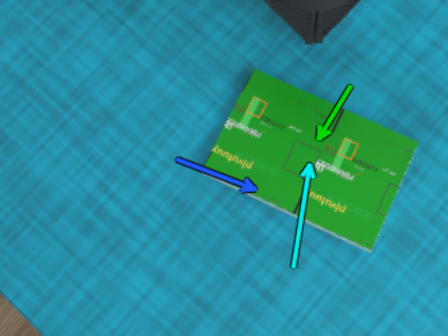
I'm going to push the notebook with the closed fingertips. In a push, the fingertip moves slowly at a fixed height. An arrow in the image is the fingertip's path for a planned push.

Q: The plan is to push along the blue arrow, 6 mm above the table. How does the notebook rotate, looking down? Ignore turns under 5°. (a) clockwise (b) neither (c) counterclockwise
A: c
